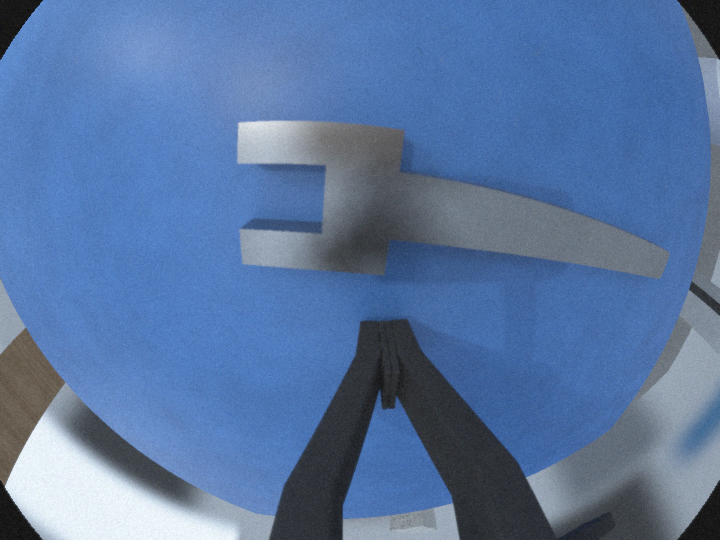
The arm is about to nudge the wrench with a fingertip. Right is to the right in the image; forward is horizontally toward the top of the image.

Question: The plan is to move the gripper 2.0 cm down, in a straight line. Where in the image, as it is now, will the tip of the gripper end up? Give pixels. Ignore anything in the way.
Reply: [379, 312]

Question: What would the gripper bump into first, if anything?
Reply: The table
